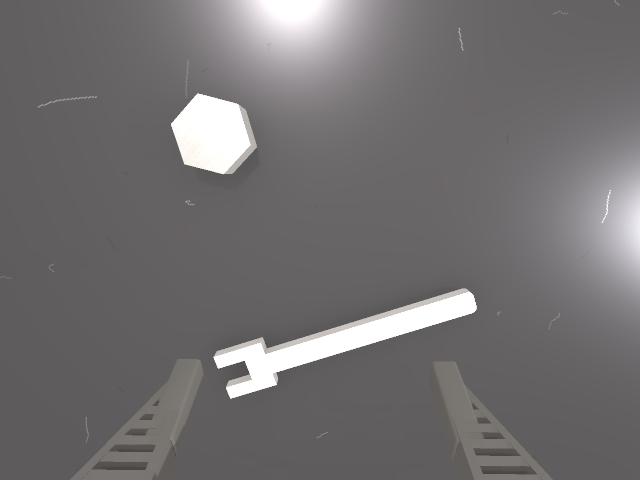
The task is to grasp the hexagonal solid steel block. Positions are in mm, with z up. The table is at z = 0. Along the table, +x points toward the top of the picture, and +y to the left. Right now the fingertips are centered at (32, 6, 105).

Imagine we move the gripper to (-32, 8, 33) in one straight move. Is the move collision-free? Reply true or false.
true

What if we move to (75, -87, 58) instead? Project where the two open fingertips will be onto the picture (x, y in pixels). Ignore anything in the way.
(436, 226) and (614, 227)

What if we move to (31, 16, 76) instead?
(199, 334) and (387, 336)

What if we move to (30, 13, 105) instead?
(184, 372) and (410, 375)

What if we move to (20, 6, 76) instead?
(224, 358) and (409, 360)
